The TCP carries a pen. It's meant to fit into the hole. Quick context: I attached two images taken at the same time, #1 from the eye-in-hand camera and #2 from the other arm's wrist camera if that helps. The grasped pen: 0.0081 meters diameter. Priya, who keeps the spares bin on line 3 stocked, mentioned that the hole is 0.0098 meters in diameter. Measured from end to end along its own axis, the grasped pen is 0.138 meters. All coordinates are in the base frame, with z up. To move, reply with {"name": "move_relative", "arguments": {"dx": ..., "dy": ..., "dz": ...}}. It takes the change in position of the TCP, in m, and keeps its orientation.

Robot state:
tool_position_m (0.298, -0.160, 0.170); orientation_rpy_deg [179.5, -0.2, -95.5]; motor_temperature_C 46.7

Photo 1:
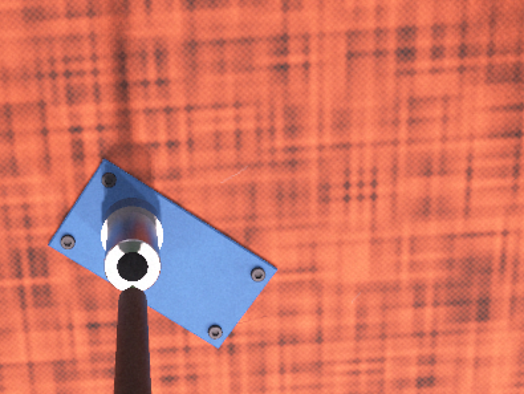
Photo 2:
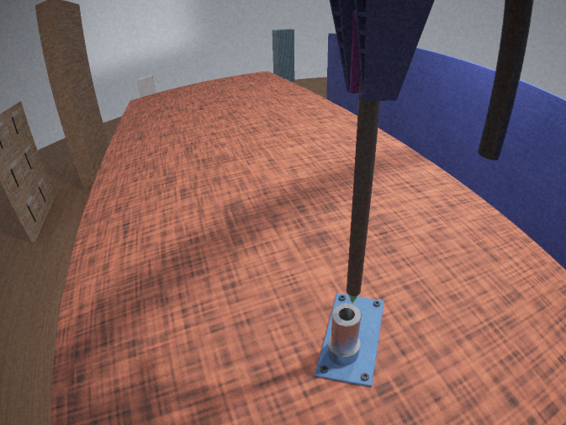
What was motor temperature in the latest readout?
46.7 C
